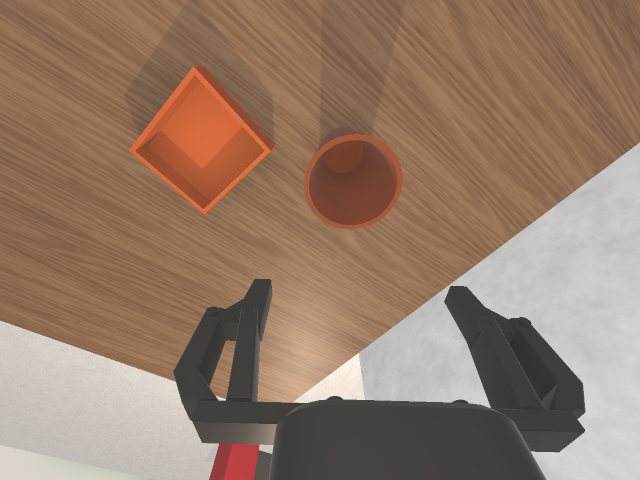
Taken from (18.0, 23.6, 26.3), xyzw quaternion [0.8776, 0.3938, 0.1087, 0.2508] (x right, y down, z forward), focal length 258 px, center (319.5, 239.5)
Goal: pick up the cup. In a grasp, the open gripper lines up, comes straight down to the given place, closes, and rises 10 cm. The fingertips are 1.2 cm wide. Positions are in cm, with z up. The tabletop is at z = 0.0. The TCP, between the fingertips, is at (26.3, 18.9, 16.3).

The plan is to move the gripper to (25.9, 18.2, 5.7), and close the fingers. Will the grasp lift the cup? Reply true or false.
false

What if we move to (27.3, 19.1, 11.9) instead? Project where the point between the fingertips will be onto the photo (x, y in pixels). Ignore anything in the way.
(363, 252)

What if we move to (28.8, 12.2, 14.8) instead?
(302, 342)
